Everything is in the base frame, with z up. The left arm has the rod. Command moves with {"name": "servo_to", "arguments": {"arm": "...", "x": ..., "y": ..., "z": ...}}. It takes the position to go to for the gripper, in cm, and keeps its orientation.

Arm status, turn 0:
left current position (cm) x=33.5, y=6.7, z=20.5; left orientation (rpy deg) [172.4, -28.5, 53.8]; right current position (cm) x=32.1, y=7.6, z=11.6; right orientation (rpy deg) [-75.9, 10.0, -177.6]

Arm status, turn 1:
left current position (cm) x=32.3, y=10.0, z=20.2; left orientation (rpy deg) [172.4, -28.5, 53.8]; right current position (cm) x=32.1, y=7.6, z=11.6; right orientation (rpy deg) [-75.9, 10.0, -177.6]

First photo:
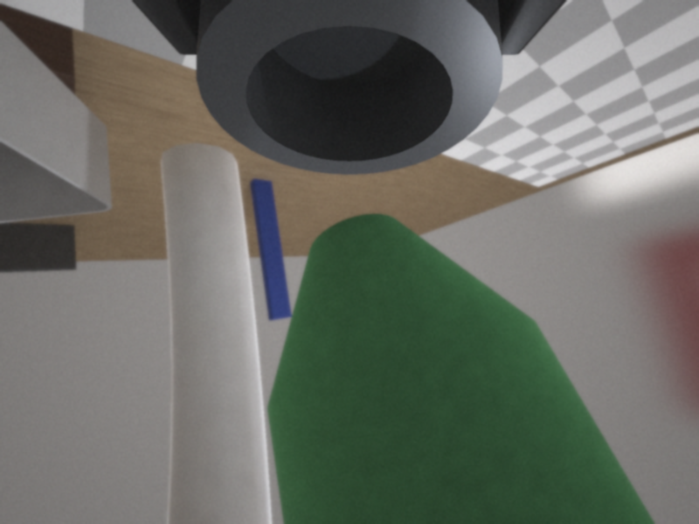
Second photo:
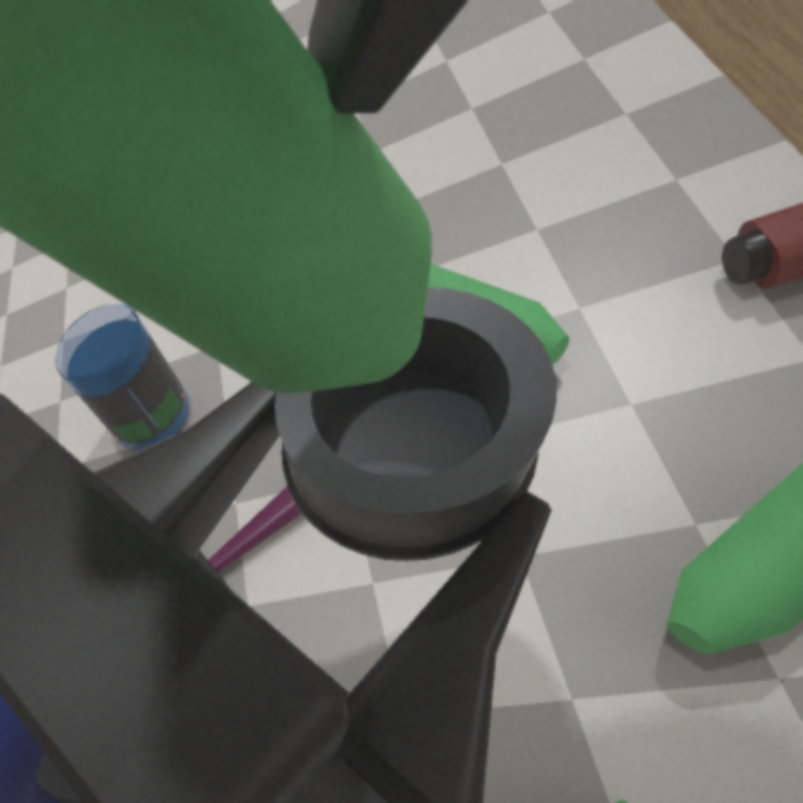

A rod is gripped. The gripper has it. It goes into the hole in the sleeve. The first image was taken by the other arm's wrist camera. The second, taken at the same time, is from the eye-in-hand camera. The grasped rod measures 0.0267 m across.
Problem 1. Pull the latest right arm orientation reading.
[-75.9, 10.0, -177.6]
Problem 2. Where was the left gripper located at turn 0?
x=33.5, y=6.7, z=20.5
